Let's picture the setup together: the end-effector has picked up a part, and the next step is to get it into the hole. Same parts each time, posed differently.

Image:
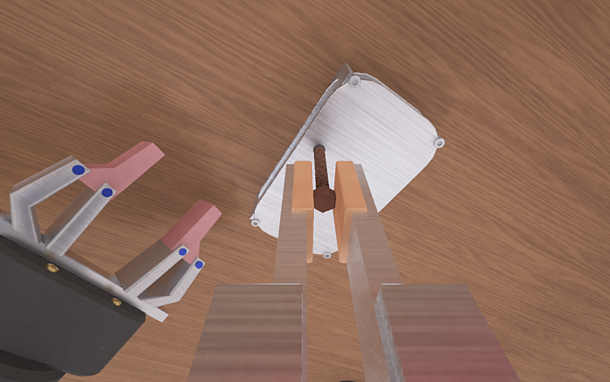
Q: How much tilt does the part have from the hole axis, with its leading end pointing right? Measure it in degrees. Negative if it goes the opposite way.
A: 0

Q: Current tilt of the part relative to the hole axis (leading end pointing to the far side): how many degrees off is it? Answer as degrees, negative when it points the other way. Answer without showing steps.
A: 0
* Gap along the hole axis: 2.2 mm

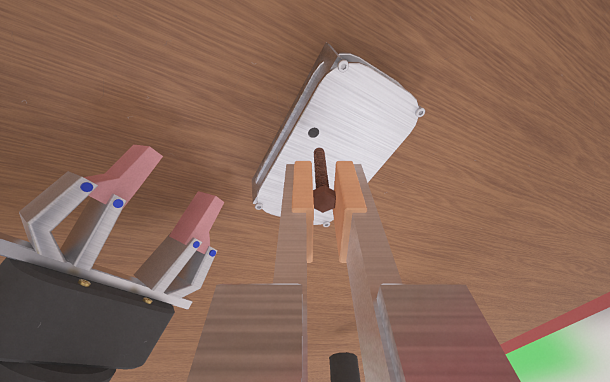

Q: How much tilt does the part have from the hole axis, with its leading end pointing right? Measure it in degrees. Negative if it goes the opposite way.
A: +7

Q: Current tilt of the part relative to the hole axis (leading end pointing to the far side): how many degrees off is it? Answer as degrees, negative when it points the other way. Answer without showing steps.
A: +11

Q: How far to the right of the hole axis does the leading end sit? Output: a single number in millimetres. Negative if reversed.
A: -1.0
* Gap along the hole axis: 16.7 mm

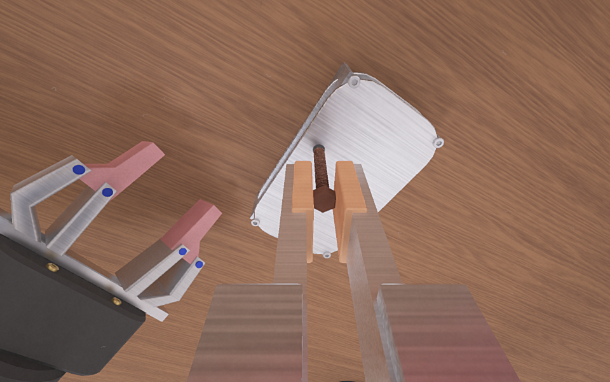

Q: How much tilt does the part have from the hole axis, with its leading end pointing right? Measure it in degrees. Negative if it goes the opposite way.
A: 0

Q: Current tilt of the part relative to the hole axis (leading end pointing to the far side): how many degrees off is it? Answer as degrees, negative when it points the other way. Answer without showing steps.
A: 0

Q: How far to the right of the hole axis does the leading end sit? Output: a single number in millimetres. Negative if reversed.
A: 0.0
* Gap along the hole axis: 2.6 mm

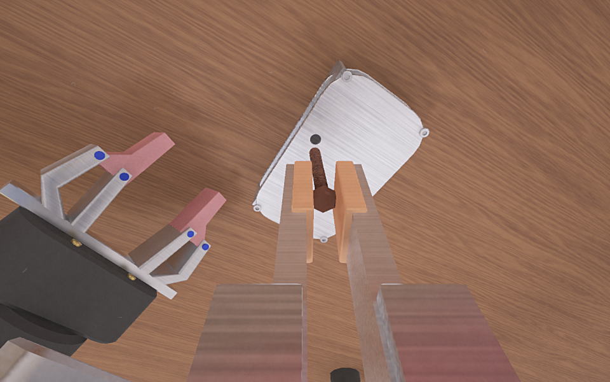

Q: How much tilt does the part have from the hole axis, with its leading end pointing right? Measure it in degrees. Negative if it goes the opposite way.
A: -3

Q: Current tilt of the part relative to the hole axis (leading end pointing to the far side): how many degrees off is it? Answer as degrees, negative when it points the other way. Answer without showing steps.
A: 0

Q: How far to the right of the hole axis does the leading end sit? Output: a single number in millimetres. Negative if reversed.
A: -1.0
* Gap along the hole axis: 19.2 mm

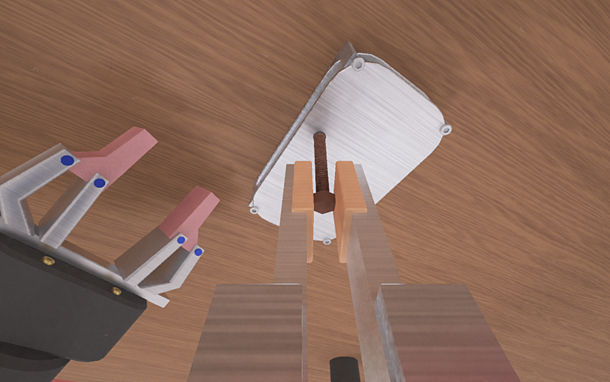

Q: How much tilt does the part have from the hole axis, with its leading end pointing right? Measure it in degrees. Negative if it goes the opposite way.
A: +1

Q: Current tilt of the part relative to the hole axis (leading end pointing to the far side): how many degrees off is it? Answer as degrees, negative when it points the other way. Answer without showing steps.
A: -9

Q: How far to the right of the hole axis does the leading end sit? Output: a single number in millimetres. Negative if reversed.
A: 0.0
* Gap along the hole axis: 0.6 mm

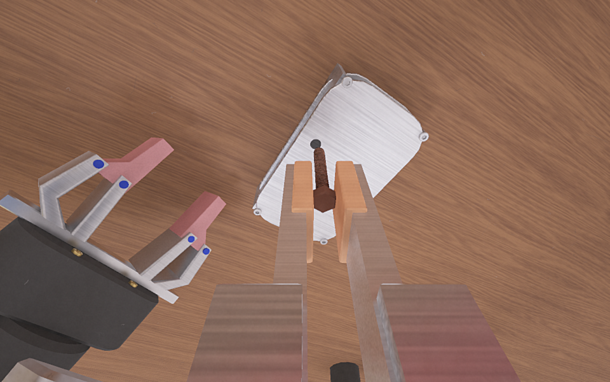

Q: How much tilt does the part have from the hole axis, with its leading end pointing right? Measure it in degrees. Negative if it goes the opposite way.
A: +1

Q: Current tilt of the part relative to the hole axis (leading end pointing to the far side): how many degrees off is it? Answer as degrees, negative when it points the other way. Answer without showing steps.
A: +1

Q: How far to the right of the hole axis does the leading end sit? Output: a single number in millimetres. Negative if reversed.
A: +1.3
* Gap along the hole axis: 17.4 mm

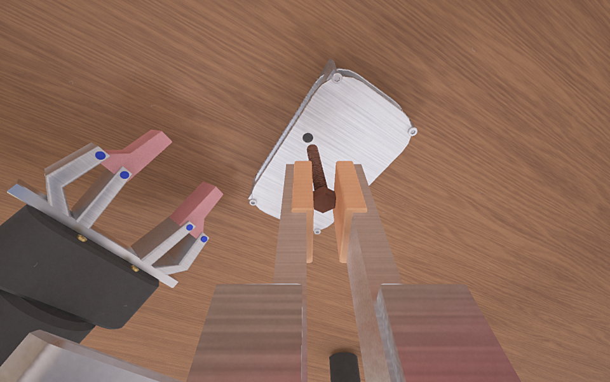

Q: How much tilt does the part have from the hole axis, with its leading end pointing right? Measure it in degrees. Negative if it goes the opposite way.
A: -5

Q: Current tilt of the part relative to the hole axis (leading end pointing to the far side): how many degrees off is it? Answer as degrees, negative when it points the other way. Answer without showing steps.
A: 0

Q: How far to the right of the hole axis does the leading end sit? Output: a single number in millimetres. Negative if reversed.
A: +2.2
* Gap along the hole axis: 24.8 mm

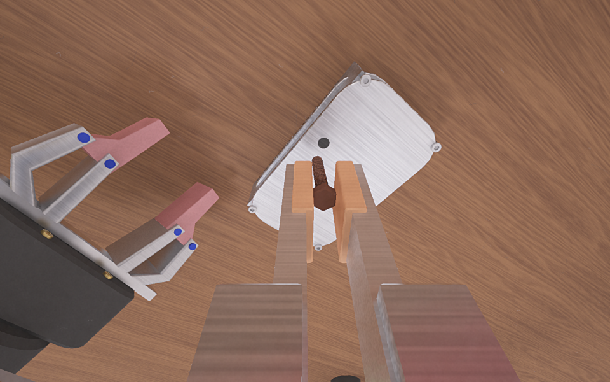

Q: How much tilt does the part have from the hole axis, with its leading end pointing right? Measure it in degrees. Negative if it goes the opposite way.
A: -2

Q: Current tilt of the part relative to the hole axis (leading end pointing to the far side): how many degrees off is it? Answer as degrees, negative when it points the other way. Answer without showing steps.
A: +8

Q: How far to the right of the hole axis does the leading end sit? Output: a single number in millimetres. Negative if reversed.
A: -4.5
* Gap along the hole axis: 9.8 mm
